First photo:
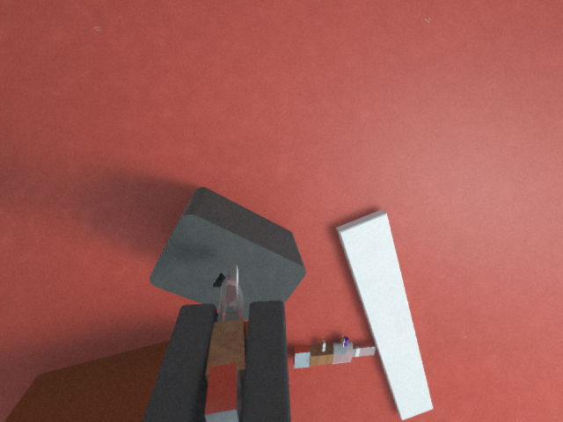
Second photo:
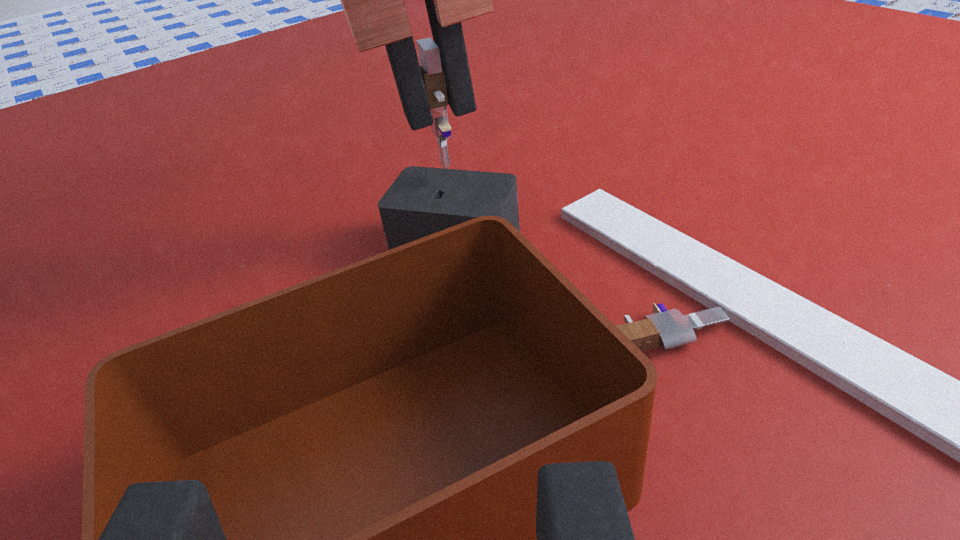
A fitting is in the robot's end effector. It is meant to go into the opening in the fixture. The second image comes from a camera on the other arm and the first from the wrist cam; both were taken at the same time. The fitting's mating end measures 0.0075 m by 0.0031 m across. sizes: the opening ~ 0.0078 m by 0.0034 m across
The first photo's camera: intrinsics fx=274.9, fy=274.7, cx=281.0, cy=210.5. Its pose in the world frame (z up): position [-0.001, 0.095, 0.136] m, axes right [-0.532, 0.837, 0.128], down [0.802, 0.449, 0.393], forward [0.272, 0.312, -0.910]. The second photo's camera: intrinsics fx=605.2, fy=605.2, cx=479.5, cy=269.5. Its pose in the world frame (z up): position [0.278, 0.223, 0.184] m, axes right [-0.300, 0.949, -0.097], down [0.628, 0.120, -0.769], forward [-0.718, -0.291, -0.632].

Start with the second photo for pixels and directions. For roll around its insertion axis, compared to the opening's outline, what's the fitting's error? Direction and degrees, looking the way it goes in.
Counterclockwise 36°
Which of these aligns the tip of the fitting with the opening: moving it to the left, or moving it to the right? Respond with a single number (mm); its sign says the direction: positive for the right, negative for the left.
-5.2
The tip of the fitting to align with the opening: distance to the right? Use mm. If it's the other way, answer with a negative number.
-5.2
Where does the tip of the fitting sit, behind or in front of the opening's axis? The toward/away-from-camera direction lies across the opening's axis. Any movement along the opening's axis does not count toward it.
Behind
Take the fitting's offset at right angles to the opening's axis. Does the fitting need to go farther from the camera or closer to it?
Closer to the camera, by 11.7 mm.
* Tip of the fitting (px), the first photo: [233, 269]
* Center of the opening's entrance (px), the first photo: [219, 281]
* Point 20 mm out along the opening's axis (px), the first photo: [215, 317]
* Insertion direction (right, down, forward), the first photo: [-0.13, -0.39, 0.91]
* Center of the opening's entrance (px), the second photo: [438, 194]
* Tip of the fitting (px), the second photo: [445, 164]
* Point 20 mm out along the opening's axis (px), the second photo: [432, 155]
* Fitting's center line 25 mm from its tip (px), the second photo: [437, 113]
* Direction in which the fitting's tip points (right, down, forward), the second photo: [0.10, 0.77, 0.63]
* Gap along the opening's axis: 8.1 mm
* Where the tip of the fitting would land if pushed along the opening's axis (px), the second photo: [447, 179]
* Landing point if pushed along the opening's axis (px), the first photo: [234, 257]
